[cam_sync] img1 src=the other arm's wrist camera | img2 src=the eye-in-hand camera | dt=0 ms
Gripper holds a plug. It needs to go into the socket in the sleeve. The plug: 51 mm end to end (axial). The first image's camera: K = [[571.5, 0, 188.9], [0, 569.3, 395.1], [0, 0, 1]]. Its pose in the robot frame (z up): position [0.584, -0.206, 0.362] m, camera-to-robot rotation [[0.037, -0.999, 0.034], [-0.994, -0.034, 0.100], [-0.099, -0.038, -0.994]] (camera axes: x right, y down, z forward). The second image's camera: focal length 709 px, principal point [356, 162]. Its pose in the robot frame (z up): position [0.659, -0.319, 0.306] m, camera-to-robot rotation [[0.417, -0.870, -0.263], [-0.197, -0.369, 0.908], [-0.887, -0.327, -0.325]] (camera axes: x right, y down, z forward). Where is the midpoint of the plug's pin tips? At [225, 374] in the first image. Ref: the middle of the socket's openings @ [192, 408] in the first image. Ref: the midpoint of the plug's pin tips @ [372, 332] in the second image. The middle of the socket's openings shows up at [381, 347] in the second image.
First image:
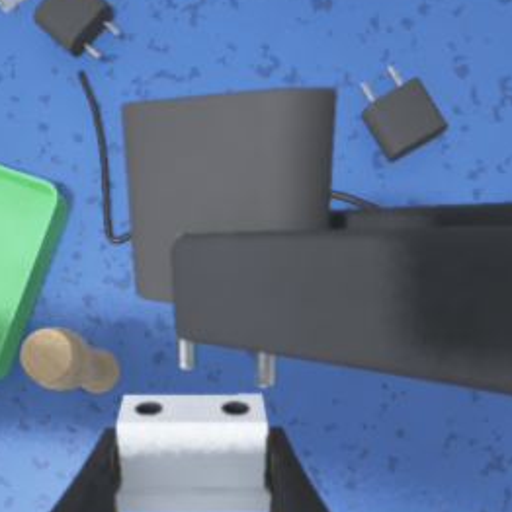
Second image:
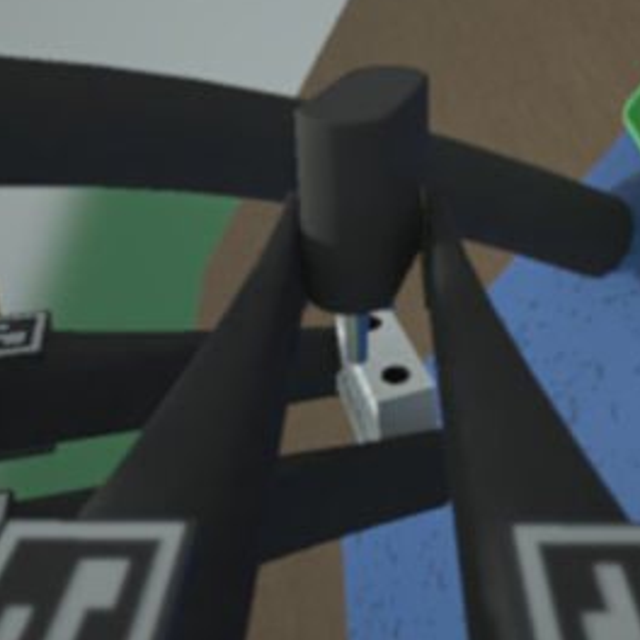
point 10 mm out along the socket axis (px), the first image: [191, 367]
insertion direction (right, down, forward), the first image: [0.02, 0.88, 0.48]
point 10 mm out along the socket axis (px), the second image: [377, 309]
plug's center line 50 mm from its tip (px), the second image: [367, 93]
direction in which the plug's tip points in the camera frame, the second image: [0.03, 0.94, 0.35]
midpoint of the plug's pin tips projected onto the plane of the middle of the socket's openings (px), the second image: [376, 371]
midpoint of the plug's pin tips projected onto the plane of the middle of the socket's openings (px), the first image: [224, 416]
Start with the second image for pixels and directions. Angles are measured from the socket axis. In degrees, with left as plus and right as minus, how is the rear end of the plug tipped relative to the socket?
-4°
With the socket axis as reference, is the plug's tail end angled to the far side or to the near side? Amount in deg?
far side, 2°
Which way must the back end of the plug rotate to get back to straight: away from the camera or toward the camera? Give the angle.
Toward the camera, 2°
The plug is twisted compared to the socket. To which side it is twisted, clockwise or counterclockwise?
Clockwise
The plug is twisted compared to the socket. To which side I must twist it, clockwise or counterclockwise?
Counterclockwise
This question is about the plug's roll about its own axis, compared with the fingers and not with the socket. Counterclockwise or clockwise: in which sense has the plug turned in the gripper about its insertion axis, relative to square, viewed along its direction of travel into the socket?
Clockwise
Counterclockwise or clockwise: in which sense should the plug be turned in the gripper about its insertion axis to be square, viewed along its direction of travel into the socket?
Counterclockwise
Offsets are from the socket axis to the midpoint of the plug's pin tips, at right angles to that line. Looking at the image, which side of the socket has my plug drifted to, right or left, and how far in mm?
Left, 1.6 mm
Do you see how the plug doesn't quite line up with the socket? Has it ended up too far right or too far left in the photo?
It's ended up too far left.
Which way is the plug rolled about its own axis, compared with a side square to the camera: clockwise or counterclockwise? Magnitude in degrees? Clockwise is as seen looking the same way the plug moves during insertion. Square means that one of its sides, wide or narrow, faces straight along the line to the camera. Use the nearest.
clockwise, 18°
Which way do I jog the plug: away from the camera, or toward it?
away
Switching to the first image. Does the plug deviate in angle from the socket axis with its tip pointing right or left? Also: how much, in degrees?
right, 1°
